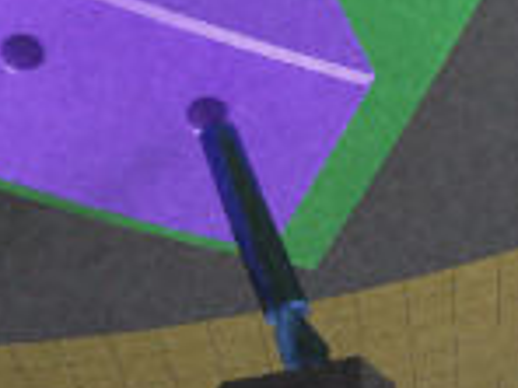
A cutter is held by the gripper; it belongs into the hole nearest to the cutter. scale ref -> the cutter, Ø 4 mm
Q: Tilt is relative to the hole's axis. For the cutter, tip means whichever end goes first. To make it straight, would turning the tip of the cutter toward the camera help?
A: No
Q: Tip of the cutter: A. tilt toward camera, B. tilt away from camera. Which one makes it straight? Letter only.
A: B
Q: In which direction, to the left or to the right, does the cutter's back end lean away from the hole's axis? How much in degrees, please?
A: 5 degrees right
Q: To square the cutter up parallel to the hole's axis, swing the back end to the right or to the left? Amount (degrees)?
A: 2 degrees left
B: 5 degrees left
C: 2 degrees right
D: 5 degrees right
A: B
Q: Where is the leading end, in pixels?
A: [217, 131]
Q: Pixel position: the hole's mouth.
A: [206, 115]
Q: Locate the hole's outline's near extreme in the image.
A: [203, 99]
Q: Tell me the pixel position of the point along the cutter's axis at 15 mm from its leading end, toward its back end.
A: [259, 244]
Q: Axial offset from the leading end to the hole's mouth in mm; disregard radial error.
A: 3.5 mm
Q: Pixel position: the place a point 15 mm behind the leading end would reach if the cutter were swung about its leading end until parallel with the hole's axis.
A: [240, 229]
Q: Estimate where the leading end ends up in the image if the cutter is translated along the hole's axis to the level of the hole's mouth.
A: [213, 112]
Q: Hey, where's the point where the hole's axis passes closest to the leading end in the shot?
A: [211, 135]
